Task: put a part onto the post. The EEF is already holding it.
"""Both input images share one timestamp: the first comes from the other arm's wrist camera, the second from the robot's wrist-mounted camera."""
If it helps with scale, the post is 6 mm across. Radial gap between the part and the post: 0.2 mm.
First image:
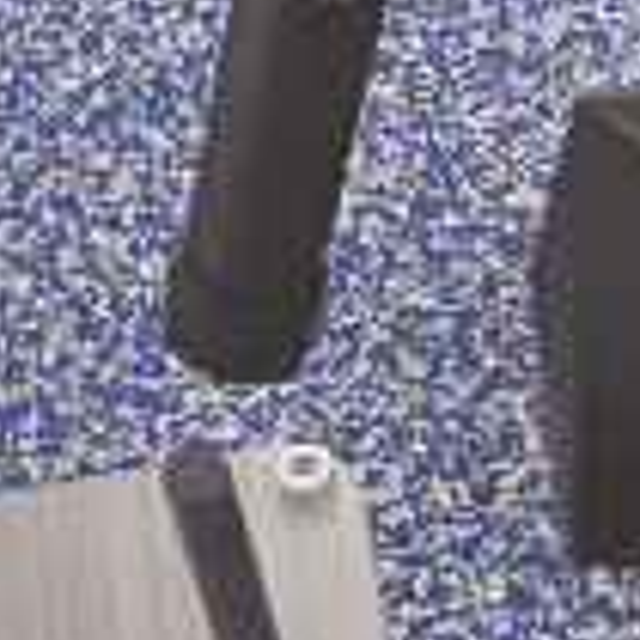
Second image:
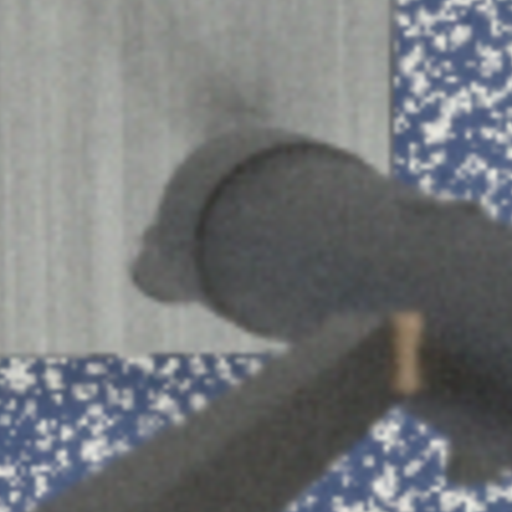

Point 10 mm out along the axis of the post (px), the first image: [171, 396]
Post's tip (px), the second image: [176, 264]
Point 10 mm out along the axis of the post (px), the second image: [159, 300]
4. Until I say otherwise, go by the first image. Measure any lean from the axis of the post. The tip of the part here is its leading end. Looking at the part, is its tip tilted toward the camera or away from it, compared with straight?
toward
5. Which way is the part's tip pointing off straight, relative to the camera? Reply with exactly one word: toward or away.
toward
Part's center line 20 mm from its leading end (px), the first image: [276, 150]
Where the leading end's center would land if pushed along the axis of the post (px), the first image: [257, 413]
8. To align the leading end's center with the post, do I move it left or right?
Left
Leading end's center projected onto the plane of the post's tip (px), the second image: [271, 190]
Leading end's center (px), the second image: [259, 222]
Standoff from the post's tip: 10.2 mm
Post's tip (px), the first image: [194, 471]
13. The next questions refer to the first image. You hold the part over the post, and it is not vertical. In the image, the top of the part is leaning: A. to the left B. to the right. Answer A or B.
B
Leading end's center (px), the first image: [235, 335]
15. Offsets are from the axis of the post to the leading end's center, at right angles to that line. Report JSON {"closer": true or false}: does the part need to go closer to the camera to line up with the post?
{"closer": true}
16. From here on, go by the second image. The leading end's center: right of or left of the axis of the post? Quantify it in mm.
6.4 mm right
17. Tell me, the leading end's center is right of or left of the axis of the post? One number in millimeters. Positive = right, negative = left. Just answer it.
6.4
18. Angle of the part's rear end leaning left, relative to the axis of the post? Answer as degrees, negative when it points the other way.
-20.0
